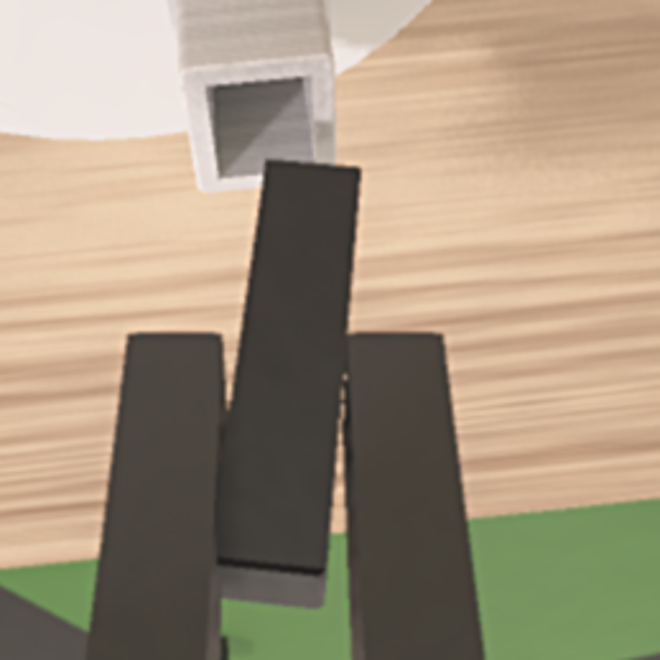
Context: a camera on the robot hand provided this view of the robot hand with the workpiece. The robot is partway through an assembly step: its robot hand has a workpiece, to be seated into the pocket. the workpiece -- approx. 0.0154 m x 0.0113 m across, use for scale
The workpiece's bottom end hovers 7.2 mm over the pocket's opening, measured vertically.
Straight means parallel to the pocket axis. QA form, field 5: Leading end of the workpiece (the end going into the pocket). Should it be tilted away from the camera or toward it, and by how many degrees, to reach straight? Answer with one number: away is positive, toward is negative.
7°

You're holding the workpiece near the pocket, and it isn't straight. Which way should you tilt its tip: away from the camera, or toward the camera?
away

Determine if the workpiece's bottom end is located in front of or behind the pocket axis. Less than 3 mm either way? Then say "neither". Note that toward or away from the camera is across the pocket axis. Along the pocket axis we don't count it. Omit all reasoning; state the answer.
Behind

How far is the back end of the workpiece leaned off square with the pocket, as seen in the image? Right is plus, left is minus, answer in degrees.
-12°

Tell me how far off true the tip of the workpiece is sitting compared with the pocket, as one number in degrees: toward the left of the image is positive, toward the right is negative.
-12°

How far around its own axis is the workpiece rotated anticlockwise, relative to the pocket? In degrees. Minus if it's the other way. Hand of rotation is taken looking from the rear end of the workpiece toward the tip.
-2

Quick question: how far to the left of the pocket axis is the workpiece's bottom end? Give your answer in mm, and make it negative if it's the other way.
-5.2

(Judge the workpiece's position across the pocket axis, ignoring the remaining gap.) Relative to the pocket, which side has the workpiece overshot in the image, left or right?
Right

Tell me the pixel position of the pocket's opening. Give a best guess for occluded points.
(262, 129)

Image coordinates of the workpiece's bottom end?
(313, 194)

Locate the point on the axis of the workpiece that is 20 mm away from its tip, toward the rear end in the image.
(296, 344)

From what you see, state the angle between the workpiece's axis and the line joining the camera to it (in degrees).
58

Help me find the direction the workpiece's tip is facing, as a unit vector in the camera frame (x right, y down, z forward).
[0.11, -0.84, 0.53]

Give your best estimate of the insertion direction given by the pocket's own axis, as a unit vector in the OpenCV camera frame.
[-0.09, -0.76, 0.65]

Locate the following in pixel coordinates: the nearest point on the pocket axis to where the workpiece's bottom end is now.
(267, 173)

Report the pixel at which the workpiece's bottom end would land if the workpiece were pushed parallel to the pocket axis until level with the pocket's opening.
(307, 151)
